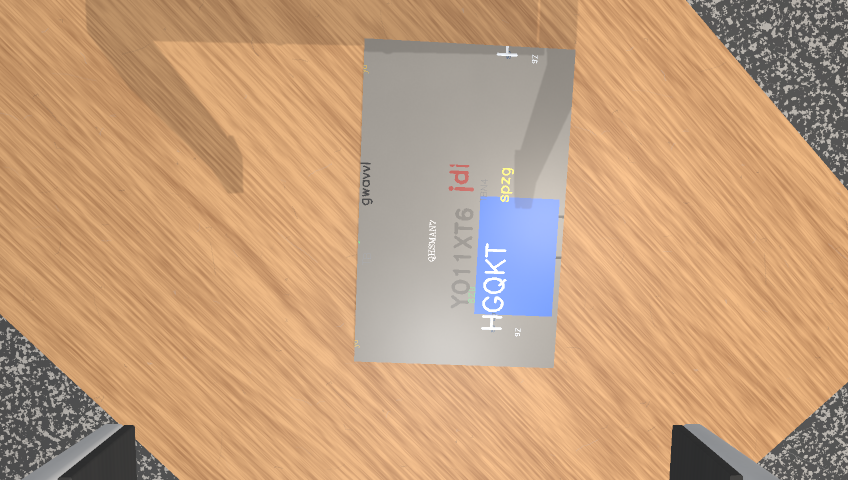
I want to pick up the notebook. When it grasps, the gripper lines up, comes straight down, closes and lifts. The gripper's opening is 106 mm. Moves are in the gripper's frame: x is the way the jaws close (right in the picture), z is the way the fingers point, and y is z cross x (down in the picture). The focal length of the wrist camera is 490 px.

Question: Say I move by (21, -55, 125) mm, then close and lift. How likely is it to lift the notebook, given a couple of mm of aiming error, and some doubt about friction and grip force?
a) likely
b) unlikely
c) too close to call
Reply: b

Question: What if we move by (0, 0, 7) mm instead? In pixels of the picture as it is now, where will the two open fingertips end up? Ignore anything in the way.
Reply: (156, 441) and (651, 440)

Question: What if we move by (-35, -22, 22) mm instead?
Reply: (33, 318) and (482, 320)
